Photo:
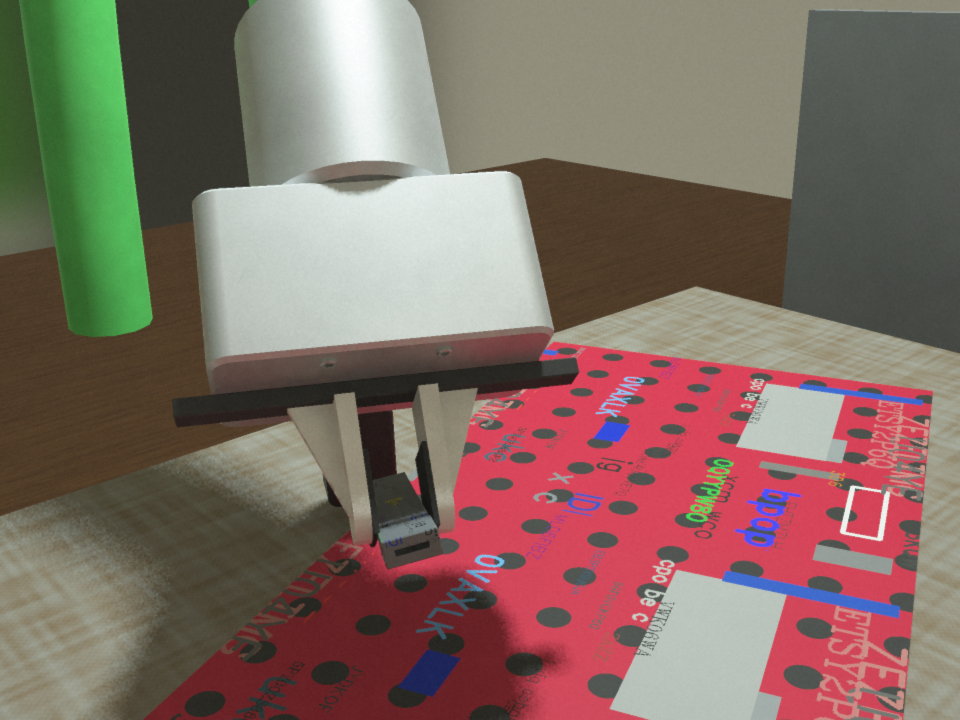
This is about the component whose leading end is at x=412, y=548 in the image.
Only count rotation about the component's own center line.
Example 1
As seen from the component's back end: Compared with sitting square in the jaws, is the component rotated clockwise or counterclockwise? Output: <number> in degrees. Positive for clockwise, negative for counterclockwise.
8

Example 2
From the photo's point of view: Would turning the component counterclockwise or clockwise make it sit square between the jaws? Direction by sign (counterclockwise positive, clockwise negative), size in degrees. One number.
-8

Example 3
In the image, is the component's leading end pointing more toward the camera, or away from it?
toward
